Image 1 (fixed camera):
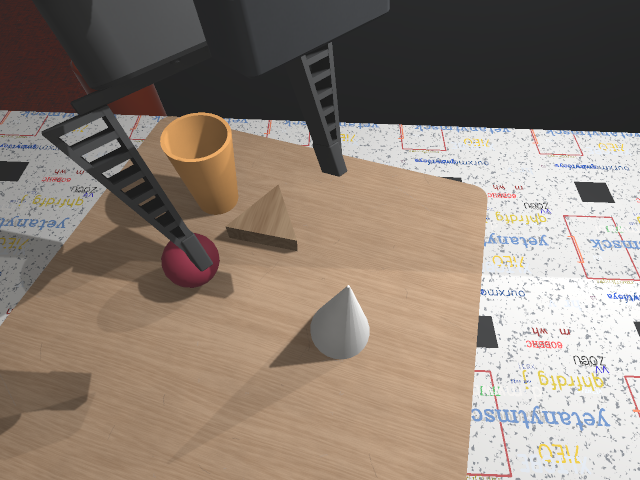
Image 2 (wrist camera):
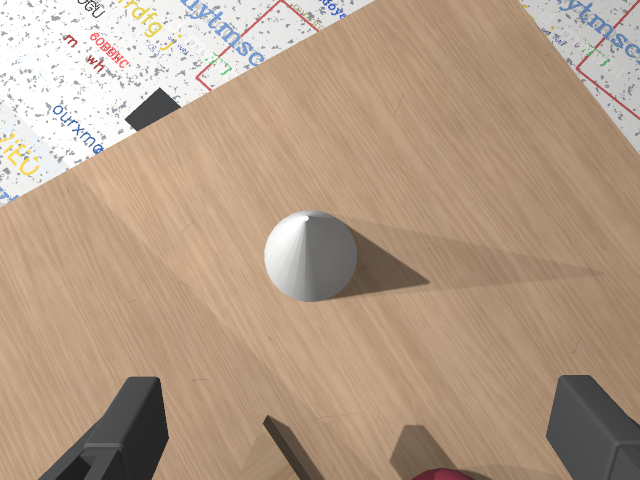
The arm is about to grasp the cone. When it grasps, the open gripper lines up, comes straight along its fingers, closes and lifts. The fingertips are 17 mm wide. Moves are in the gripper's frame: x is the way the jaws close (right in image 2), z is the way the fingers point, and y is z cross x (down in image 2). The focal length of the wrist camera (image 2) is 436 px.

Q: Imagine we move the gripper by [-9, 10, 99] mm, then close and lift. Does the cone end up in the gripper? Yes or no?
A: No

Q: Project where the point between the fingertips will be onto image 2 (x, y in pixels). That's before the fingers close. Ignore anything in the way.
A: [320, 278]

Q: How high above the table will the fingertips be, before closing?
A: 39 mm

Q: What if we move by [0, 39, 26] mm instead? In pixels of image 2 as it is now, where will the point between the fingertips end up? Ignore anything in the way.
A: [348, 447]

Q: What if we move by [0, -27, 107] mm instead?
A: [339, 199]

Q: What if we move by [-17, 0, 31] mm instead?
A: [297, 340]

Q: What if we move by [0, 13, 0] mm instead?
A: [357, 447]

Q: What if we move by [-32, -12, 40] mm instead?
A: [253, 293]

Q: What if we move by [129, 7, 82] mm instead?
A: [638, 288]

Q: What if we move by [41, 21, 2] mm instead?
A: [505, 465]

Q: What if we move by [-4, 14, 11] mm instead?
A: [341, 421]
